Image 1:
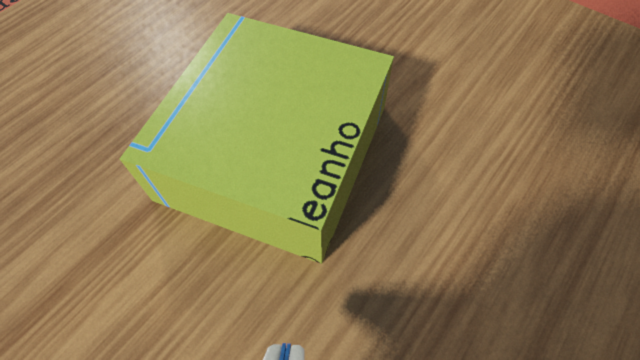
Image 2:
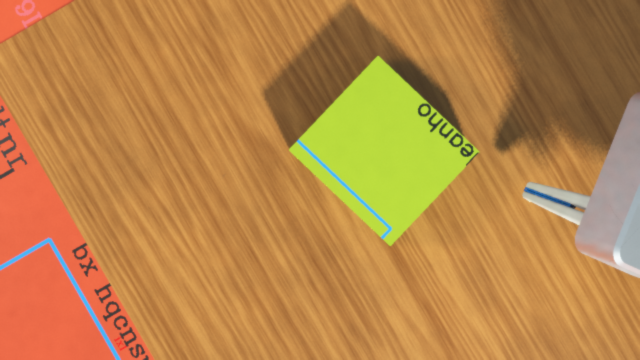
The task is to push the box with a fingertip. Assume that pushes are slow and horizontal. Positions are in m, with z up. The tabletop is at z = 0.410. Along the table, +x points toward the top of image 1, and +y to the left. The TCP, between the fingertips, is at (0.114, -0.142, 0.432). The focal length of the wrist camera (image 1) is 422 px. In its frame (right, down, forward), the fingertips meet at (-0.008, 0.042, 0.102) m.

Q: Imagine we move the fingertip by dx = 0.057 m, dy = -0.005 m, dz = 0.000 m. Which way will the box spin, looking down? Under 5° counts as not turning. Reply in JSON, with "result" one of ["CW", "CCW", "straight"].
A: {"result": "CCW"}

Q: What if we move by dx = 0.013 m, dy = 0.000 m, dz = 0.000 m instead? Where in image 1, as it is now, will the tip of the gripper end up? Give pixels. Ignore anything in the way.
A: (287, 299)

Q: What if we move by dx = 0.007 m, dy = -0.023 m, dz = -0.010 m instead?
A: (374, 327)

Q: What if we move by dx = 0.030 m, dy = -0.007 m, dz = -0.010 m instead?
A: (316, 248)
